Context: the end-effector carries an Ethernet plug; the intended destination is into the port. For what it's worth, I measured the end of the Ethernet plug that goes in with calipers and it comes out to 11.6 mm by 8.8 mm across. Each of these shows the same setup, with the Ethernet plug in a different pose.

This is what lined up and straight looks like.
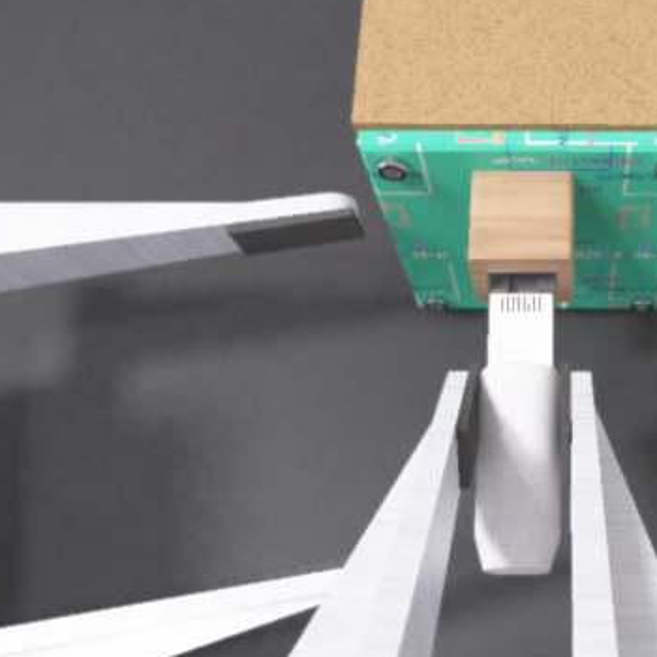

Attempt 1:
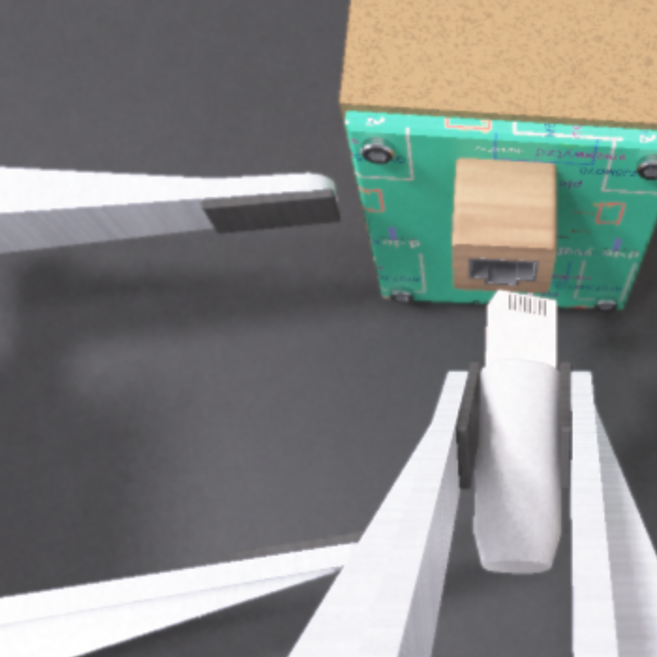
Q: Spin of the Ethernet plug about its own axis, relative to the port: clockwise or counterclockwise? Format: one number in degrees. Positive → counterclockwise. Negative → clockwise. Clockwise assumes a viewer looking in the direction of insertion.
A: -16

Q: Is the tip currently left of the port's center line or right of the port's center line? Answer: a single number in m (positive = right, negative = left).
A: +0.0039

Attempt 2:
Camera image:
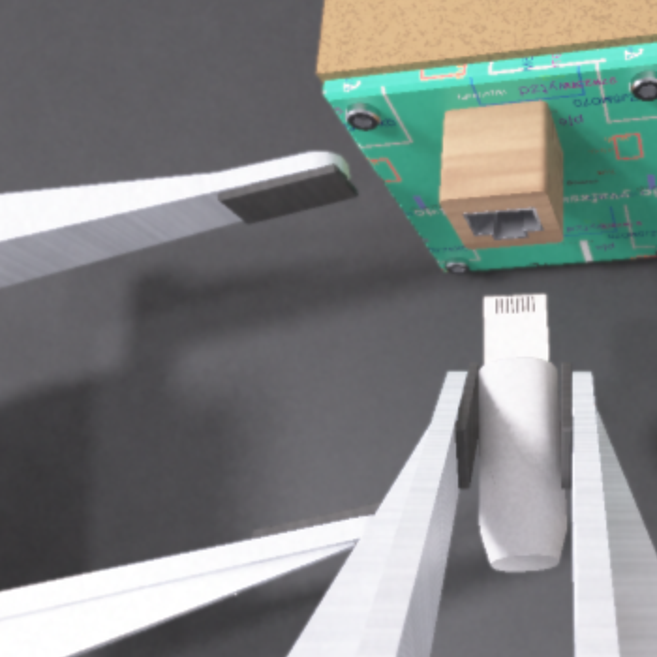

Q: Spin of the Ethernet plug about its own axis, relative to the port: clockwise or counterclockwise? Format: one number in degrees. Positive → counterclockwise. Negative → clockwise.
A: -10

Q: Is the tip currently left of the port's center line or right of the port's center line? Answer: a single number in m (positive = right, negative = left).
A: +0.0026

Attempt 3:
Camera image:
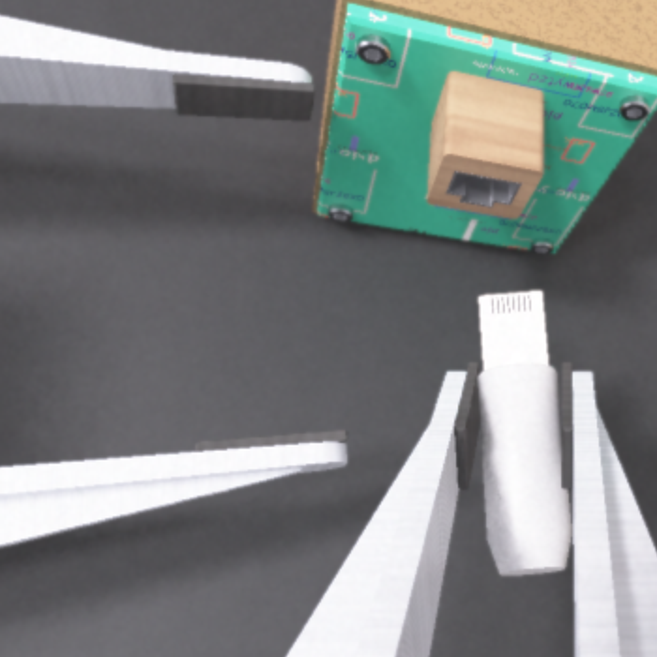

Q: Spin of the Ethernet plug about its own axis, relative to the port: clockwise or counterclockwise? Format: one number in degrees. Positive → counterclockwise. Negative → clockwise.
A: +19

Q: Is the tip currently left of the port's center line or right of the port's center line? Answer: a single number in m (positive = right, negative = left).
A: +0.0060

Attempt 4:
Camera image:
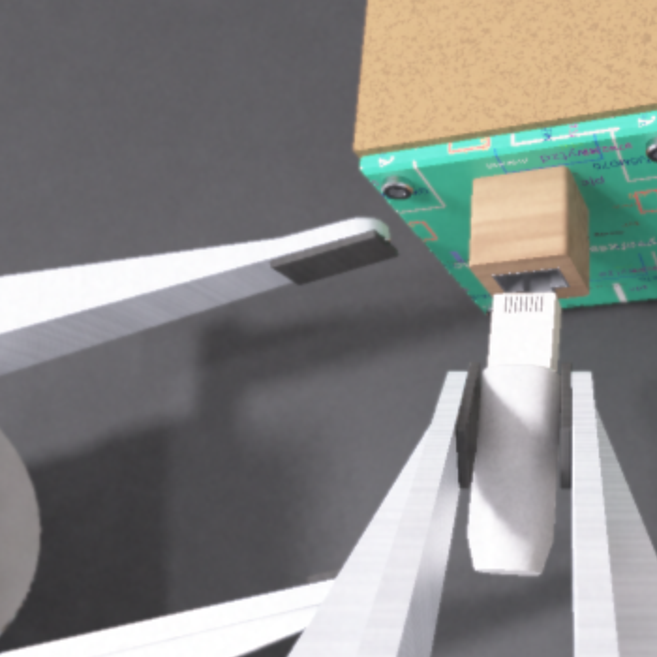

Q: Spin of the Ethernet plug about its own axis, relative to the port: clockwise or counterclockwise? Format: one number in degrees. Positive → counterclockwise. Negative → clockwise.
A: -4

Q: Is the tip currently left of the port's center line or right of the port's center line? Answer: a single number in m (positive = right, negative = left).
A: -0.0005

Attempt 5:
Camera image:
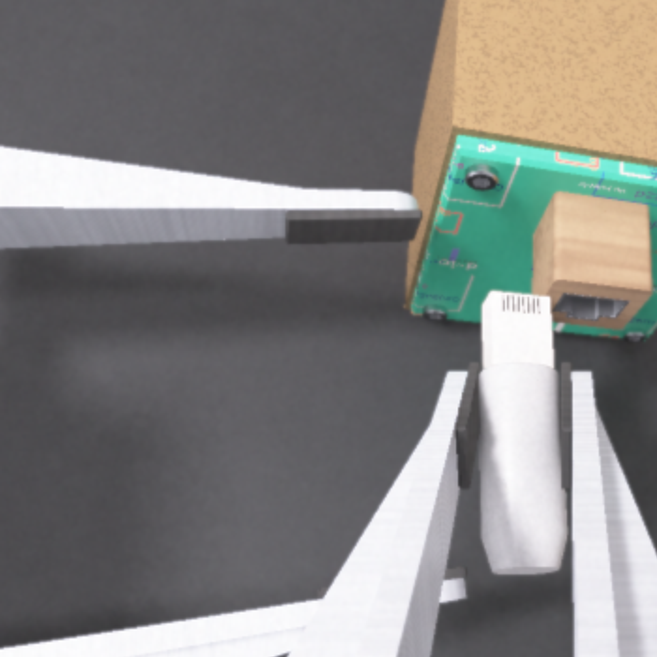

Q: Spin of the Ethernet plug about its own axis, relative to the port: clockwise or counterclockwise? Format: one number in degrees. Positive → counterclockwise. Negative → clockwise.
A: -4

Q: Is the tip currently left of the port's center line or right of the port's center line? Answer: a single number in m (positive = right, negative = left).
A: -0.0146

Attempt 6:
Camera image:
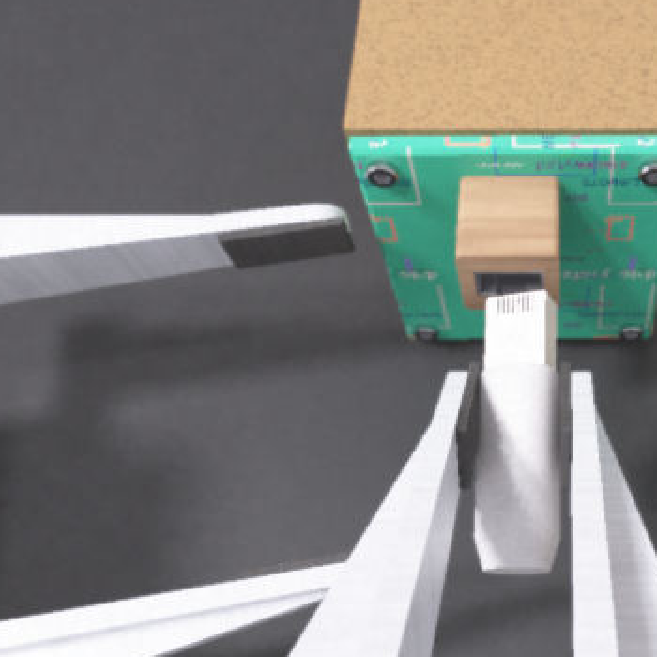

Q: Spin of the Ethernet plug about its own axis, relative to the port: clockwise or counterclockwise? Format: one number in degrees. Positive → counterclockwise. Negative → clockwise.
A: +18

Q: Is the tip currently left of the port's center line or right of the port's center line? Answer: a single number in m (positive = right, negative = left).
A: +0.0025

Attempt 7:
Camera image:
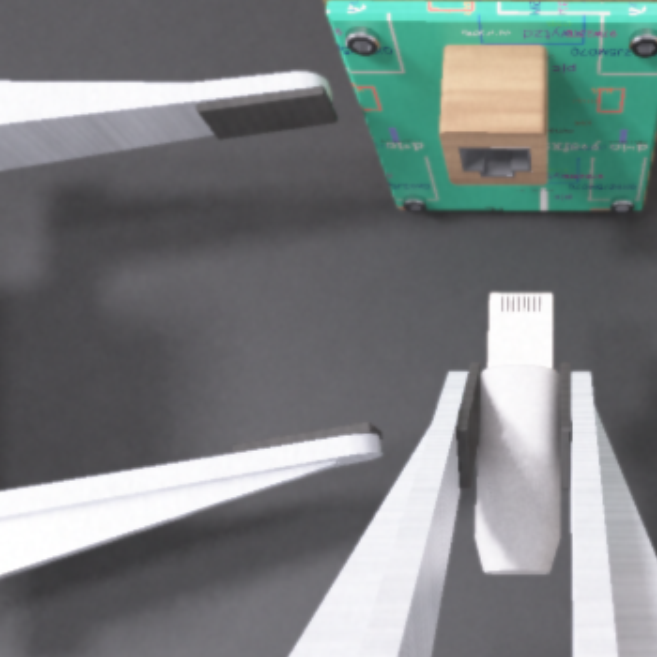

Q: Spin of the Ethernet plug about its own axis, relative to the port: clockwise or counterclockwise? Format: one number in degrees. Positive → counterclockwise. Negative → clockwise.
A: 0

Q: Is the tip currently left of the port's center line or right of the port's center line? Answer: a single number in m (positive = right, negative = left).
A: +0.0057
